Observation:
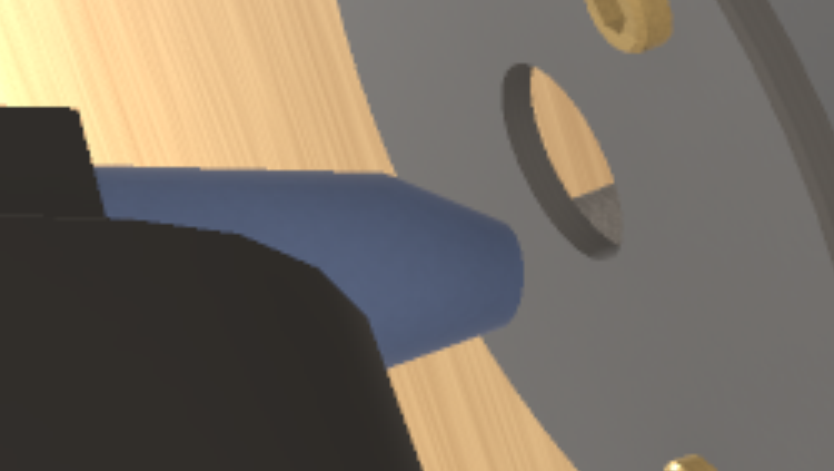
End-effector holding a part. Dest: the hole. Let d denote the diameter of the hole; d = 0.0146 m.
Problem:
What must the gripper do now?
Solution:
Tilt the part's back end 22.1° down in the image and 10.8° away from the camera, pivoting on its tip. Shift the part 5.4 mm up in the image and 2.7 mm away from the camera. Then guide it straight in.
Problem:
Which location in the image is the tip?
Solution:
(495, 274)
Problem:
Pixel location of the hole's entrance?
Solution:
(559, 162)
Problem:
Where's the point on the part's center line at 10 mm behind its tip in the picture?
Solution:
(346, 270)
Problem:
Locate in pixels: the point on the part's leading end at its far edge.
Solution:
(469, 279)
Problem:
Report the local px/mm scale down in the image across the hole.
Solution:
14.9
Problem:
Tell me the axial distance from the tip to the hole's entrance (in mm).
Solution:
7.8 mm
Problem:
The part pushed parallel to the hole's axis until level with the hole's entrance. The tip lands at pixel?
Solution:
(610, 230)
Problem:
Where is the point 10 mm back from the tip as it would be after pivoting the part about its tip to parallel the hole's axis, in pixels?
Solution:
(351, 329)
